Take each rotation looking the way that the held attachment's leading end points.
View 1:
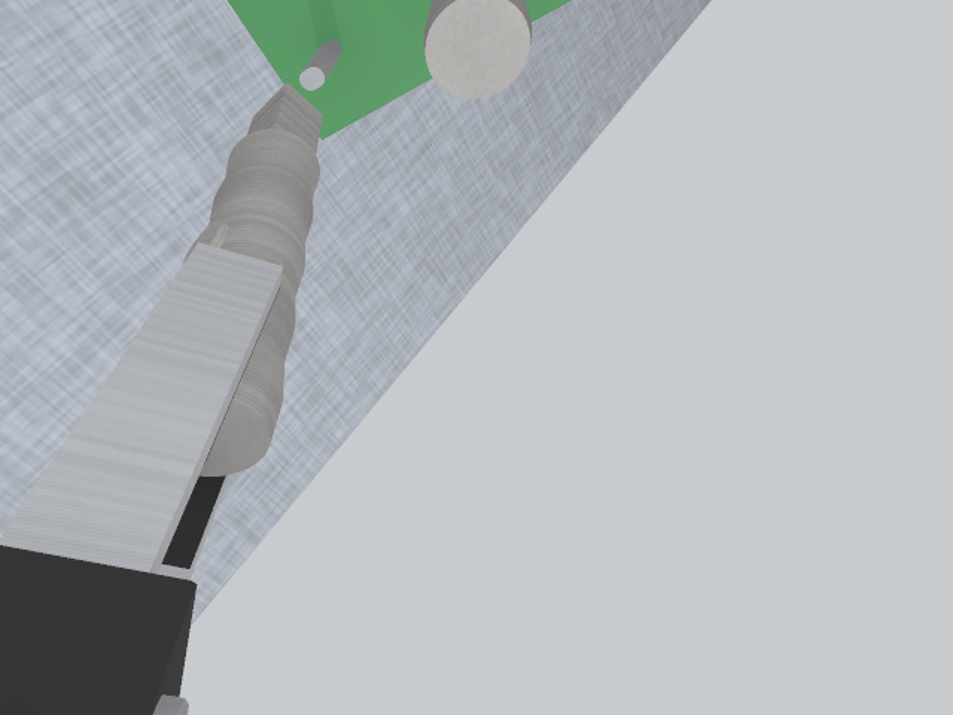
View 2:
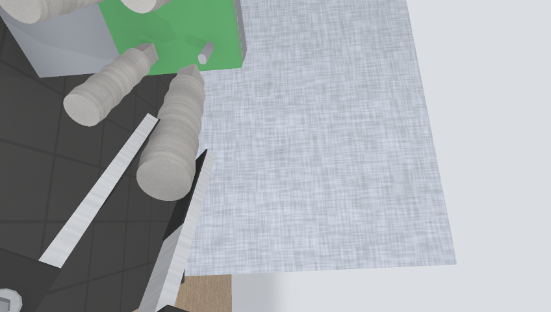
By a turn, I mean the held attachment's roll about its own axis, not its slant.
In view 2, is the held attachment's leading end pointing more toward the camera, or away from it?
away
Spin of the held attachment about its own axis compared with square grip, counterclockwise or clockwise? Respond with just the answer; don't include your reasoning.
clockwise
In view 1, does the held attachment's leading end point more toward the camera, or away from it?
away
